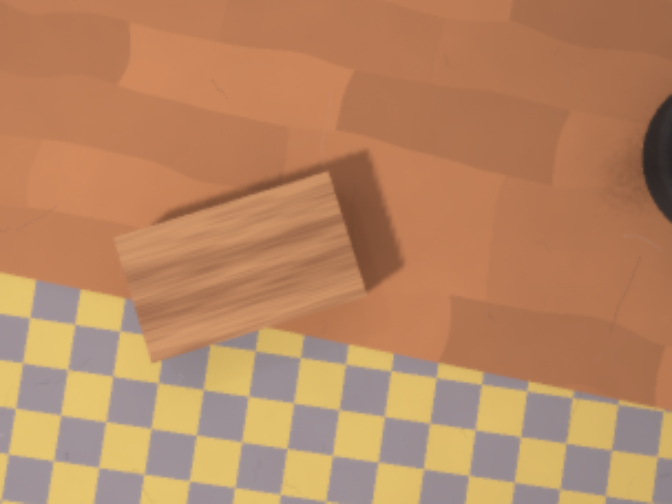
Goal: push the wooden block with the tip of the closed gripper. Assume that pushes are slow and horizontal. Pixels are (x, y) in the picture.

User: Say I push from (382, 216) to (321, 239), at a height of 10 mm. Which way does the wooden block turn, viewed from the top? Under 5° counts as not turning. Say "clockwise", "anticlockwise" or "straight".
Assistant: straight
